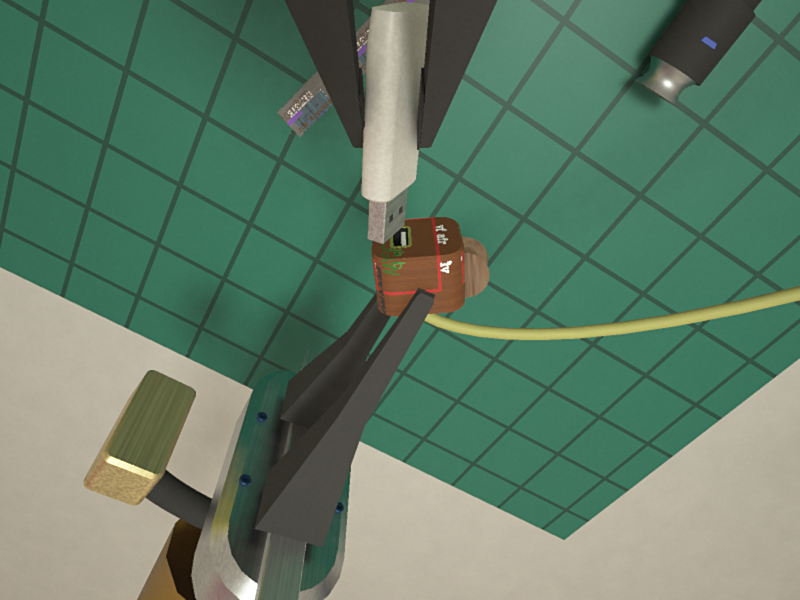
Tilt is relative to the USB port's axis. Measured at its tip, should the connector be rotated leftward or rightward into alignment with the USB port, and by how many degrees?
Rightward, 9°
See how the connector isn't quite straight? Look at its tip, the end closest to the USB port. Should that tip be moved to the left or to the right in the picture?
Right
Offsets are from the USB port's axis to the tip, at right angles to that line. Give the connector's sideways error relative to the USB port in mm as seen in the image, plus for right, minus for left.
-4 mm
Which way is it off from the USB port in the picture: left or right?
Left
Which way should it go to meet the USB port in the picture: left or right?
Right
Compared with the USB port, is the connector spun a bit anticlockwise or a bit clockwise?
clockwise
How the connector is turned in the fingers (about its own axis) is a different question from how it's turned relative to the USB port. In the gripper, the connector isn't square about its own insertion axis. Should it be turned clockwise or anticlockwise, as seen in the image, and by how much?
anticlockwise, 27°
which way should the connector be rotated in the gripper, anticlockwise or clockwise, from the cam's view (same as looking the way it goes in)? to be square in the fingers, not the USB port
anticlockwise
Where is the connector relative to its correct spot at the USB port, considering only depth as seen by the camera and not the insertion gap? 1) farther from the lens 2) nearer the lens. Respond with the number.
2
